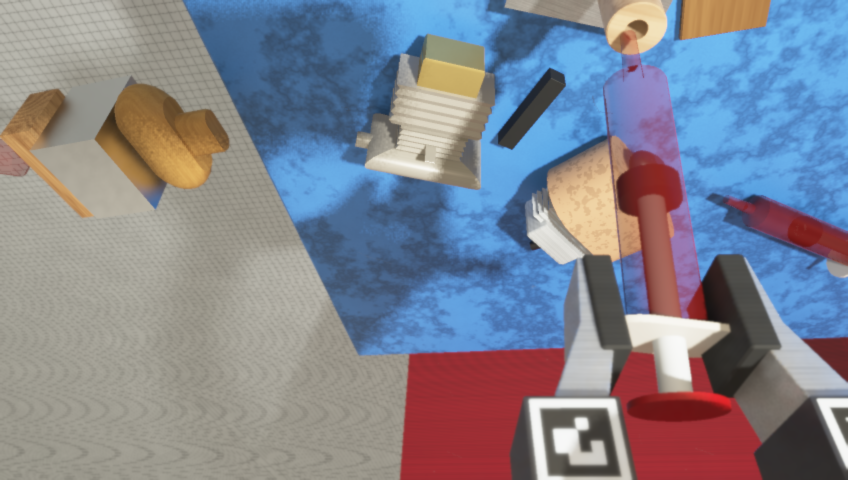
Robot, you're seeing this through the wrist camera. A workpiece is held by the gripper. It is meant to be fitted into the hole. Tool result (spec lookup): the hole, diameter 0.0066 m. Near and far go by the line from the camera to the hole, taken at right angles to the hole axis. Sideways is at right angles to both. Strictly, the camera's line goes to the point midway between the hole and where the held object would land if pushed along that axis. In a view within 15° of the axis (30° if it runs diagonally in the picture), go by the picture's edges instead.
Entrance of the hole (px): (636, 30)
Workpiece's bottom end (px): (627, 35)
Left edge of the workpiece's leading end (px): (620, 38)
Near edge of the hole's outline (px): (633, 20)
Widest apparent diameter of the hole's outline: 25 px
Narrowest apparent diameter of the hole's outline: 19 px
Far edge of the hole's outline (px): (639, 39)
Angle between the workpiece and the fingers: 13°
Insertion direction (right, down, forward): [0.04, -0.77, 0.63]
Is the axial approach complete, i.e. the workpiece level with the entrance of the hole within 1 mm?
Yes
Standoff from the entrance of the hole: 1 mm
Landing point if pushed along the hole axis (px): (627, 34)
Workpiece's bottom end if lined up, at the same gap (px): (636, 31)
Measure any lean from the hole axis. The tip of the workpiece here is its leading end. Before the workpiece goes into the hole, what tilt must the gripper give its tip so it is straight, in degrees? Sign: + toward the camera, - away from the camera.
-10°
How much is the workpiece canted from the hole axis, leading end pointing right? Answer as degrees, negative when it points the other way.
6
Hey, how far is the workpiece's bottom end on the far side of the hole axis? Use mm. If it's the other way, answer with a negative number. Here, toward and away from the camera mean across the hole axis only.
0
